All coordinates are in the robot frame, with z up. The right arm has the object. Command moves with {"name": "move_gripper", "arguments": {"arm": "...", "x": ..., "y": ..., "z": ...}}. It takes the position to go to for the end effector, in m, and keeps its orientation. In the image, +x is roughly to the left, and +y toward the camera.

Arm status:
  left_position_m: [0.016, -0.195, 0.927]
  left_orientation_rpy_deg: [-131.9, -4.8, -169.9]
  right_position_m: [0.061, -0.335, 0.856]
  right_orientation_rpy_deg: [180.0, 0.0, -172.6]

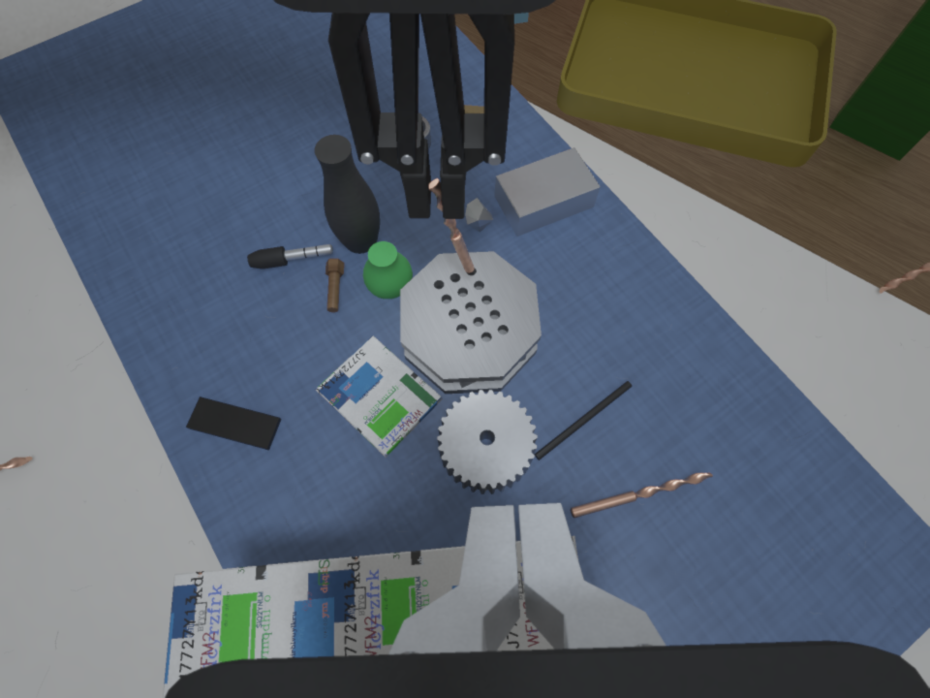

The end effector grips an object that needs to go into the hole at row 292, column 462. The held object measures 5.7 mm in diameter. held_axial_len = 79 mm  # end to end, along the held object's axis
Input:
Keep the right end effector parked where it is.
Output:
{"name": "move_gripper", "arguments": {"arm": "right", "x": 0.061, "y": -0.335, "z": 0.856}}
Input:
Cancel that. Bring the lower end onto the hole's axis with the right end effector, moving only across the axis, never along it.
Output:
{"name": "move_gripper", "arguments": {"arm": "right", "x": 0.064, "y": -0.329, "z": 0.856}}
